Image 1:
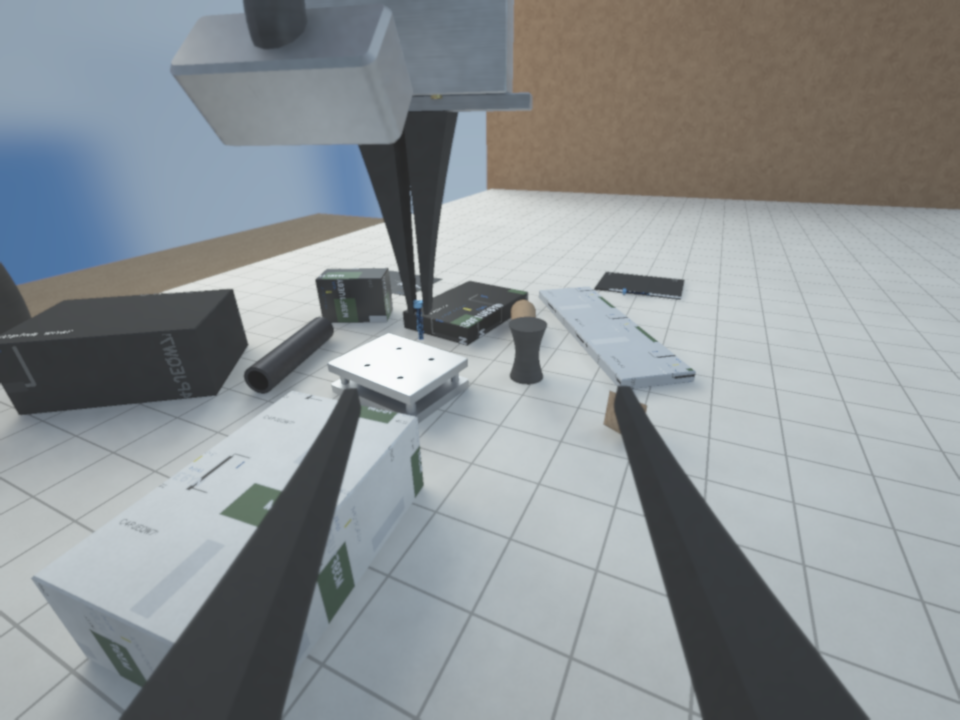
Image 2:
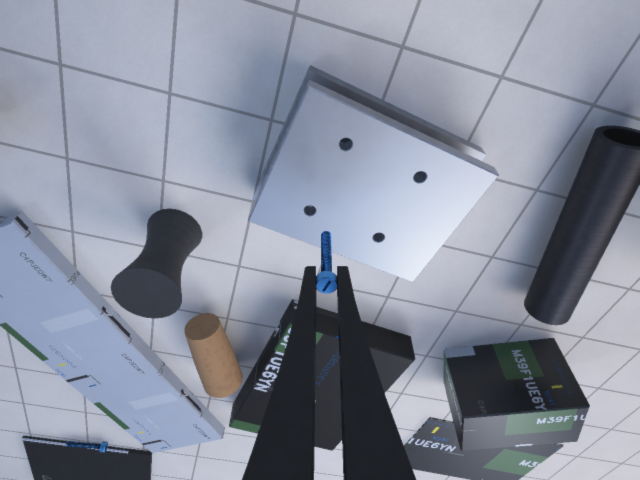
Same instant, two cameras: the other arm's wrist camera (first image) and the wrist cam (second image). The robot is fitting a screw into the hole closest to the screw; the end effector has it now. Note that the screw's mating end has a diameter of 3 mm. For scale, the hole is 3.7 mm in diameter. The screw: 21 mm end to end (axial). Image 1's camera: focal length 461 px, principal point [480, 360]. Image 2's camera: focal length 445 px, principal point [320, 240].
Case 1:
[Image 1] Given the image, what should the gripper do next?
Shift the screw 4.5 mm right and 2.1 mm closer to the camera. Then slide it straight in.

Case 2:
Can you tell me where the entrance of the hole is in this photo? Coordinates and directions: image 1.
[431, 359]

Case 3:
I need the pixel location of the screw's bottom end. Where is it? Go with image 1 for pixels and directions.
[421, 339]

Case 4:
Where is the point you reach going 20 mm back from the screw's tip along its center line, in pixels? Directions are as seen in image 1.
[418, 304]

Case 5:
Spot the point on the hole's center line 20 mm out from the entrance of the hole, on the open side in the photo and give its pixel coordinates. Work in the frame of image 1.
[428, 325]

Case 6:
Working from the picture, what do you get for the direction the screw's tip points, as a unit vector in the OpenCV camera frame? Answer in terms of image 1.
[0.02, 0.89, 0.46]

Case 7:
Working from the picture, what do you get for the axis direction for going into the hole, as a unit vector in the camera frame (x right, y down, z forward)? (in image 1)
[0.02, 0.89, 0.46]

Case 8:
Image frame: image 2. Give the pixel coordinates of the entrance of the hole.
[309, 210]

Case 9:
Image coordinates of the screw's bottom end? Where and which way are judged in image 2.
[326, 234]

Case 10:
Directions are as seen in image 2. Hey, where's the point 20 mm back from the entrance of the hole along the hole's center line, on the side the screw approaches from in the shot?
[308, 251]

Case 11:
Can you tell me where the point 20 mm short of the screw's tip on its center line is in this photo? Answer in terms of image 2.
[326, 282]

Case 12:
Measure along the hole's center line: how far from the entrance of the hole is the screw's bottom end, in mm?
11.5 mm

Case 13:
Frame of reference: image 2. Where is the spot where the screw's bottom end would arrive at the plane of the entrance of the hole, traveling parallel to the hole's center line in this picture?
[325, 212]

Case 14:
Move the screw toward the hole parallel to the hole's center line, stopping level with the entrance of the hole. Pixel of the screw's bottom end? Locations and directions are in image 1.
[422, 358]

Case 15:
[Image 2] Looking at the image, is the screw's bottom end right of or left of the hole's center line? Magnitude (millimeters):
Right, 4.9 mm

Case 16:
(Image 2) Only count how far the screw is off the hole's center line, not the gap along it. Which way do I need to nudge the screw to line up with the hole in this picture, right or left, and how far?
Left, 4.9 mm
